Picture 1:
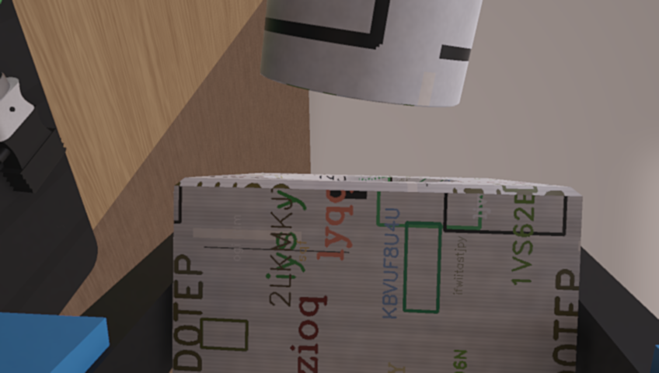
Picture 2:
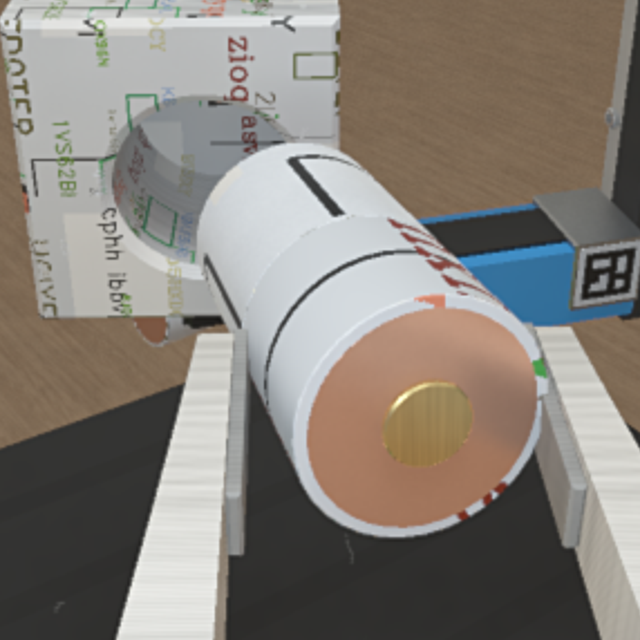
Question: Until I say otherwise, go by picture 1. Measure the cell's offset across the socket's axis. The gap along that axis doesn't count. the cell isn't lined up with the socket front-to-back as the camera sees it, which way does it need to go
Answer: back, away from the camera
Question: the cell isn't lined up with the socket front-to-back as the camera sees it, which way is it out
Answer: forward, toward the camera
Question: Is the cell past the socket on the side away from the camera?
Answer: No
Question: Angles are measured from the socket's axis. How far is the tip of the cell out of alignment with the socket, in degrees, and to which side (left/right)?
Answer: 8 degrees, left
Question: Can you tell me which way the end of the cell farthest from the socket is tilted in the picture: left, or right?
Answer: Right
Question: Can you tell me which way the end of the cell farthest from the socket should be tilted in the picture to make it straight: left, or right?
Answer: Left
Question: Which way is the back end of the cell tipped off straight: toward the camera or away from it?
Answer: The back end is tipped toward the camera.
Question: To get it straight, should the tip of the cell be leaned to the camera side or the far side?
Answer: Lean it 15° to the camera side.
